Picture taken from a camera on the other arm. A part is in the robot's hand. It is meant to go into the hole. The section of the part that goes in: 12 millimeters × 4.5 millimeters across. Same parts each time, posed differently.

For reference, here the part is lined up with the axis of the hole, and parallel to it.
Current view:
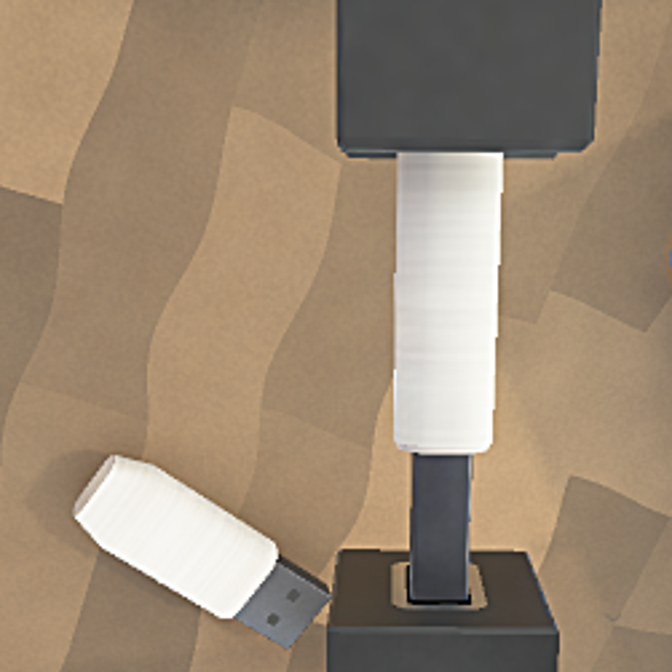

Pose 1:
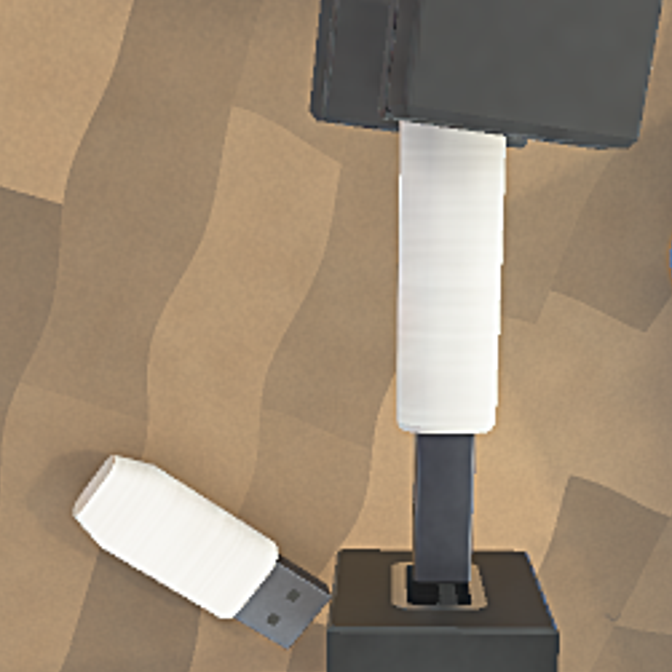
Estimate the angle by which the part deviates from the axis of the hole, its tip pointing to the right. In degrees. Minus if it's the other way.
0

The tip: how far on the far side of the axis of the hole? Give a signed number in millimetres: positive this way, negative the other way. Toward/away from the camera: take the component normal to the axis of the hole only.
0.1

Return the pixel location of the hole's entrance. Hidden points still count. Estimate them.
[437, 584]

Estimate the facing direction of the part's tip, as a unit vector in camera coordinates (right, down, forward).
[-0.01, 0.95, 0.32]

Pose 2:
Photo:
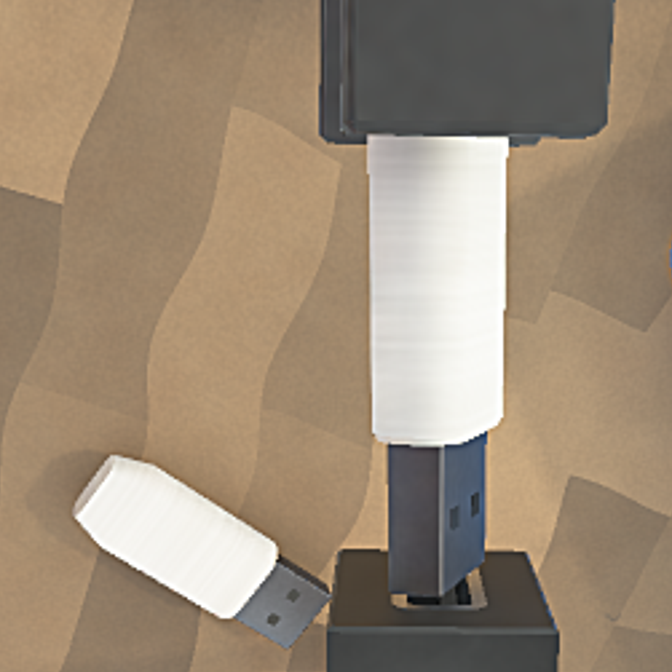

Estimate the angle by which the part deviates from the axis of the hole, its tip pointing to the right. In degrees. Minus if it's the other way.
1

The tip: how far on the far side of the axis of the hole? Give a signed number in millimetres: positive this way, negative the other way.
-2.0

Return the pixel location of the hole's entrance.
[437, 584]

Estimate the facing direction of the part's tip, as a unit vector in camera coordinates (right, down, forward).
[0.02, 0.95, 0.32]
